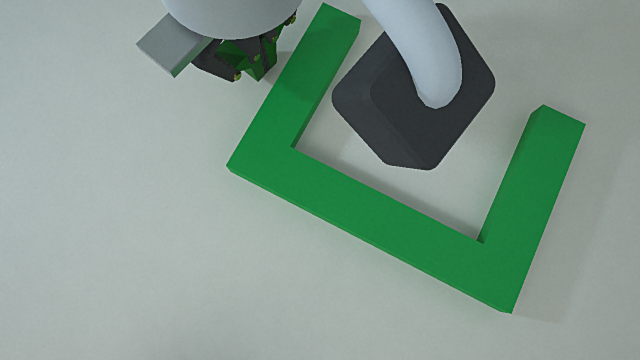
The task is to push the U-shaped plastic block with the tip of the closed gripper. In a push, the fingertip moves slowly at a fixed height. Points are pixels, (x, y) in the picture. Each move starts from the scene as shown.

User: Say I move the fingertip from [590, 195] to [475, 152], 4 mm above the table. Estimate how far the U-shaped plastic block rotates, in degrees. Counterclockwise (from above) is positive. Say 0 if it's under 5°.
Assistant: 7

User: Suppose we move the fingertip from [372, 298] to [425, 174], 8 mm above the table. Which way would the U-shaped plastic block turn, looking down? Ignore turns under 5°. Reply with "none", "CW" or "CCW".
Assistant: CCW

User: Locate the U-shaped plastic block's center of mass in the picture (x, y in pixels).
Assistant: [395, 170]

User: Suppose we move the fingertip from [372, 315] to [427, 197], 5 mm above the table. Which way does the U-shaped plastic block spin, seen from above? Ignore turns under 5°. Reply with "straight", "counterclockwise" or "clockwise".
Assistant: counterclockwise

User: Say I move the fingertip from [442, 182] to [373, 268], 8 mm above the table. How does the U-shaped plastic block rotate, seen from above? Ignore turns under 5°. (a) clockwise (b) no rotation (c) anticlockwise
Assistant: a

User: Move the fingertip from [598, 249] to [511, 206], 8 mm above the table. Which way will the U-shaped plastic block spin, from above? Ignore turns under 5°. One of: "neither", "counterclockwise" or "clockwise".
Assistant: neither
